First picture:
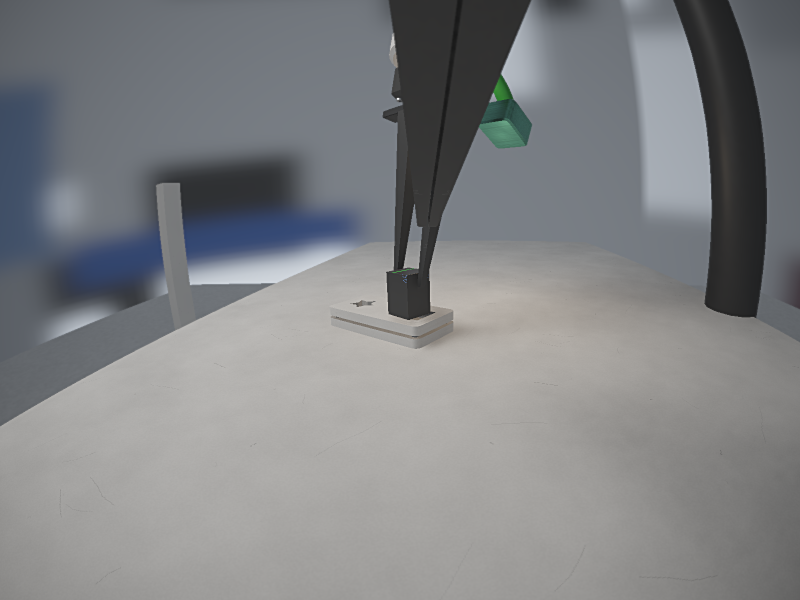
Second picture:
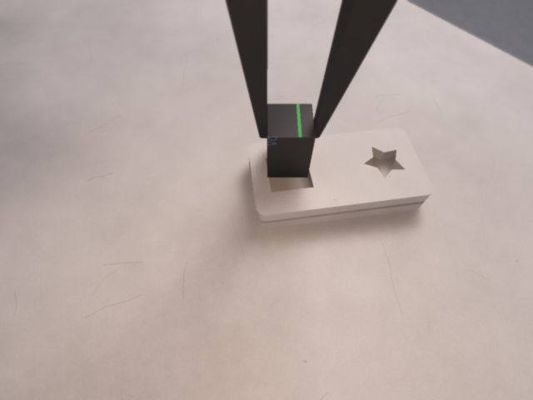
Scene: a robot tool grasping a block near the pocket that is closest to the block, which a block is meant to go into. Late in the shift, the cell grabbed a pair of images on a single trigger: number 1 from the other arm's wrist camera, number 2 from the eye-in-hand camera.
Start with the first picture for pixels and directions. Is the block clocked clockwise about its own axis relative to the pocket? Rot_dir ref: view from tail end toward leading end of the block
Yes
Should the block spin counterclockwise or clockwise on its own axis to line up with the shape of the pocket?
Counterclockwise
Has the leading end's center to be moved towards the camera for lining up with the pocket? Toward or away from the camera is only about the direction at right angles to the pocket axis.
No
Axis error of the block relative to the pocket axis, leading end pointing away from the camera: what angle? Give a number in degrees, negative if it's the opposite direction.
0
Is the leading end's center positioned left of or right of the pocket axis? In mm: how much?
Left, 3.4 mm
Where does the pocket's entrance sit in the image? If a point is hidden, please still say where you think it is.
(414, 313)
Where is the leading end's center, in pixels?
(409, 313)
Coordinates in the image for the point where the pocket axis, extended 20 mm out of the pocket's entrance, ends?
(413, 284)
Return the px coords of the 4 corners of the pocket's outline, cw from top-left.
(392, 315), (412, 307), (436, 312), (417, 320)
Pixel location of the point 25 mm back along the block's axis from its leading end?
(407, 275)
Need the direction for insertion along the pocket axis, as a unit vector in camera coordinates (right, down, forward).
[0.04, 0.97, 0.25]
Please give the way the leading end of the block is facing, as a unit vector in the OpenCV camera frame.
[0.04, 0.97, 0.25]
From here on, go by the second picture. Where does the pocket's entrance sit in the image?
(288, 172)
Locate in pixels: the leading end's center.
(286, 161)
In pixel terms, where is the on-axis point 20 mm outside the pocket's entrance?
(291, 145)
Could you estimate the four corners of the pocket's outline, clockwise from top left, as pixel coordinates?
(265, 158), (305, 153), (313, 187), (271, 192)
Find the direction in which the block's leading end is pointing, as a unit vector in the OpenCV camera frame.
[0.00, 0.51, 0.86]
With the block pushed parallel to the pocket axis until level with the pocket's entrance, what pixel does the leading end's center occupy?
(286, 163)
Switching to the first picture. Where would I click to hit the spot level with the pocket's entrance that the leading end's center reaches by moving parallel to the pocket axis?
(409, 315)
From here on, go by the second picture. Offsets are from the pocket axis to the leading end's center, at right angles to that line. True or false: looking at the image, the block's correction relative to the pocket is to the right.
True
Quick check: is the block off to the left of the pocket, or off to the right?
It's off to the left.
